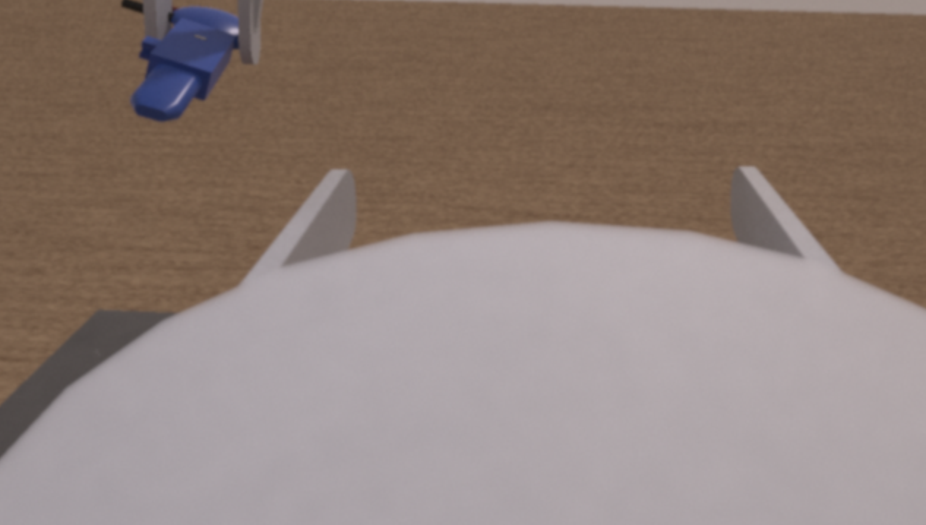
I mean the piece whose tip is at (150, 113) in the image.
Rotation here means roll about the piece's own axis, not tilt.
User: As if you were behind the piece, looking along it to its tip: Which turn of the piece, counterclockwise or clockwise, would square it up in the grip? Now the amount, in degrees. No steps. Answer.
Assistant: 17.3° clockwise
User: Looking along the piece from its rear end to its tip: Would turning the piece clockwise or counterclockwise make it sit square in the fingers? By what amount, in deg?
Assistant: 17.3° clockwise
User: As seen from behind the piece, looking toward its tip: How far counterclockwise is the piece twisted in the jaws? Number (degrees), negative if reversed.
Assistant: 17.3
